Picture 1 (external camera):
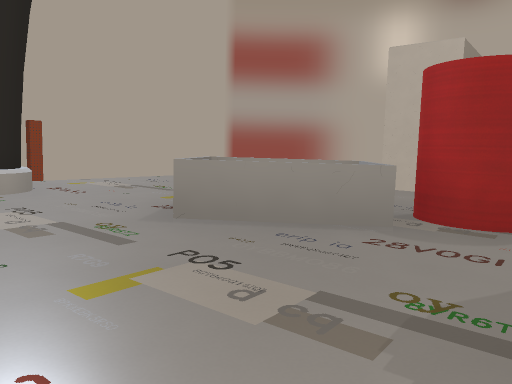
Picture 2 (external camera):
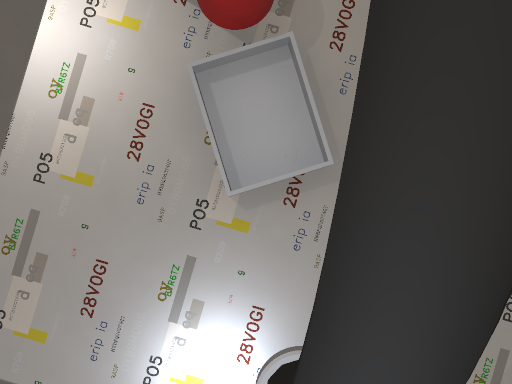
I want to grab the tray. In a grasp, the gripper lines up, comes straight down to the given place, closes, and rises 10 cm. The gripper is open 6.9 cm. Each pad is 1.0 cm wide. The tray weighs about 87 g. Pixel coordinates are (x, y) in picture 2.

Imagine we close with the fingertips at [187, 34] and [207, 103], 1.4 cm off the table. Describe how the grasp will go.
A finger hits the tray on the way in.
